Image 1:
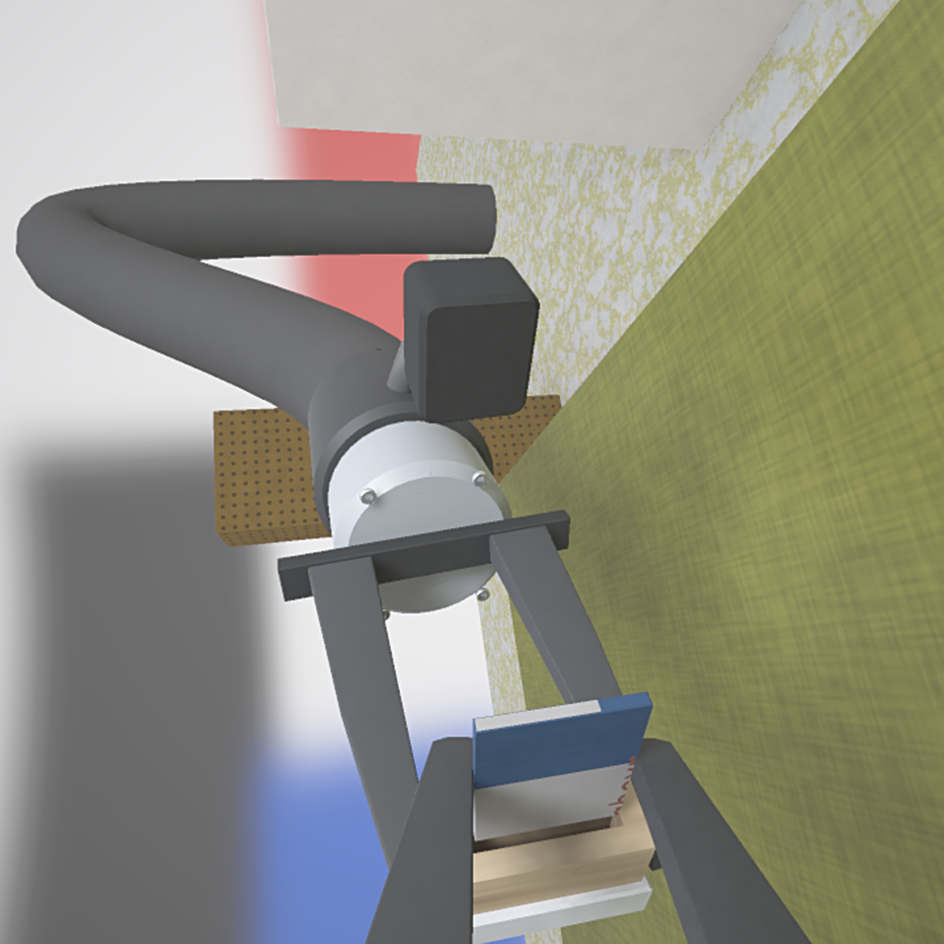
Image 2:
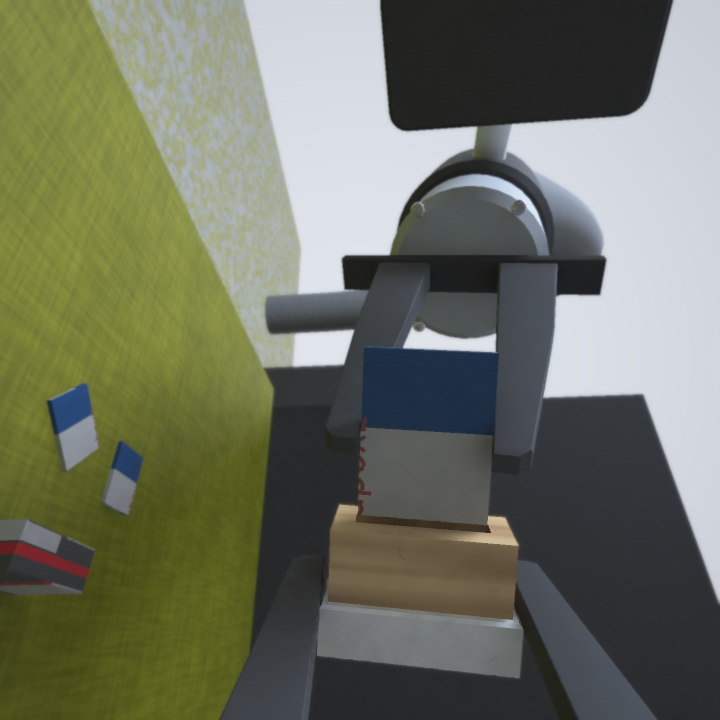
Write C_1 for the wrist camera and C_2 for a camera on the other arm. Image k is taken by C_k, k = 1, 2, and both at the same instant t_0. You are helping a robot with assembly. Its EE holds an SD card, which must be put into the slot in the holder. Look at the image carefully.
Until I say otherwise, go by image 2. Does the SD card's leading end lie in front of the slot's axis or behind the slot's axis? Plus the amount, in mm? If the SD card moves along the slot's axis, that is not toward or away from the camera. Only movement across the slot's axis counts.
0.5 mm in front
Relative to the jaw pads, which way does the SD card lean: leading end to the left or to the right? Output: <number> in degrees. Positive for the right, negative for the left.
0
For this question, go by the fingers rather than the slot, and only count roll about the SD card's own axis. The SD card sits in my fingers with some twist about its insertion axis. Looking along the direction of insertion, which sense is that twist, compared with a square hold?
Counterclockwise
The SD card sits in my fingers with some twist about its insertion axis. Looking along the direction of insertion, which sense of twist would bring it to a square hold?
Clockwise
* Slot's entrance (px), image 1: [546, 828]
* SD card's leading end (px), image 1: [546, 821]
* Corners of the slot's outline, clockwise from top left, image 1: [468, 831], [616, 804], [623, 825], [471, 854]
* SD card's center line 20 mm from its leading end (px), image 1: [556, 758]
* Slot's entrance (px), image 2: [421, 523]
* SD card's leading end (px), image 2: [421, 518]
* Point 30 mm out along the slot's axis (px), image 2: [429, 366]
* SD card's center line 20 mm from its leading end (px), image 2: [426, 414]
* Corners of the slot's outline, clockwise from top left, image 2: [356, 514], [488, 524], [491, 533], [354, 522]
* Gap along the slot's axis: 1.3 mm
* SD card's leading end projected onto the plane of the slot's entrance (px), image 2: [421, 524]
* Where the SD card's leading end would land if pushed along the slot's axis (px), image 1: [545, 824]
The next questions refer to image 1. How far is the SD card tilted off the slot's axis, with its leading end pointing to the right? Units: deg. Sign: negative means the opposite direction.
0
